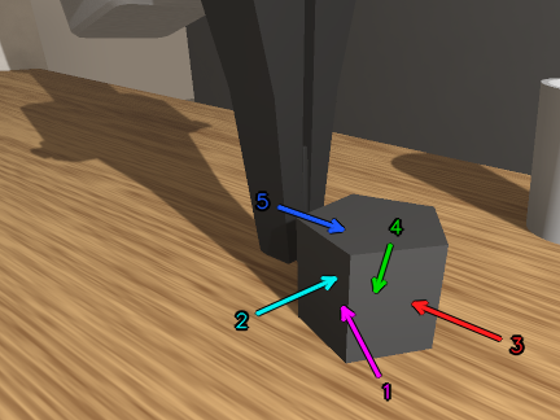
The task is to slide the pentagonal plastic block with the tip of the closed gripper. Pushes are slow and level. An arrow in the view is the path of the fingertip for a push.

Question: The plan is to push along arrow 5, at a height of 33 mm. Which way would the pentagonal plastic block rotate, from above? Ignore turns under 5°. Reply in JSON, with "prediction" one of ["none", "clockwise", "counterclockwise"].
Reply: {"prediction": "none"}
